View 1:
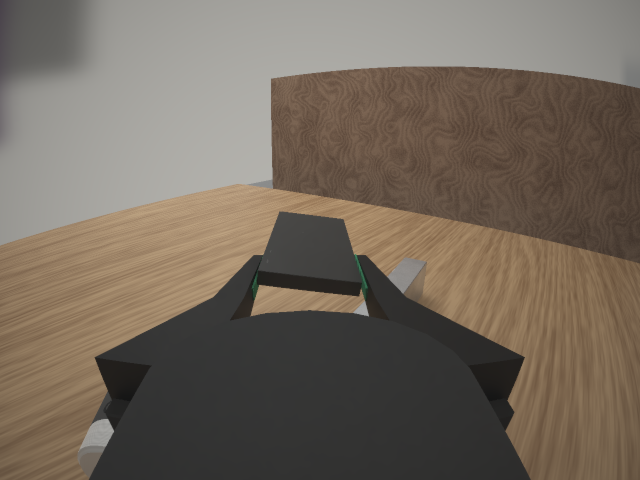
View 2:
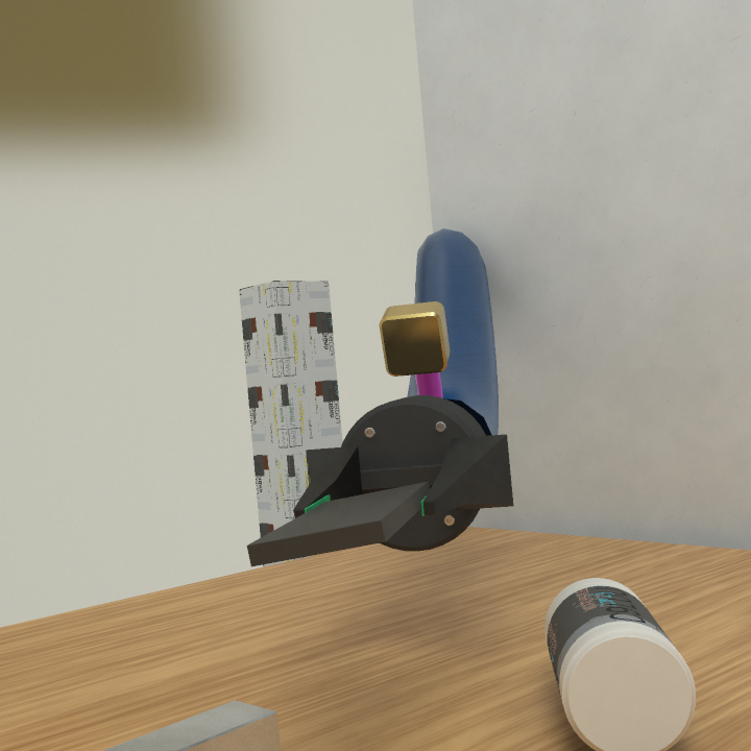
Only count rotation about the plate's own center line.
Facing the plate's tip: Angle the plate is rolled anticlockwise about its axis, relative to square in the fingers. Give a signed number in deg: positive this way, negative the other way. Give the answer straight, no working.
7
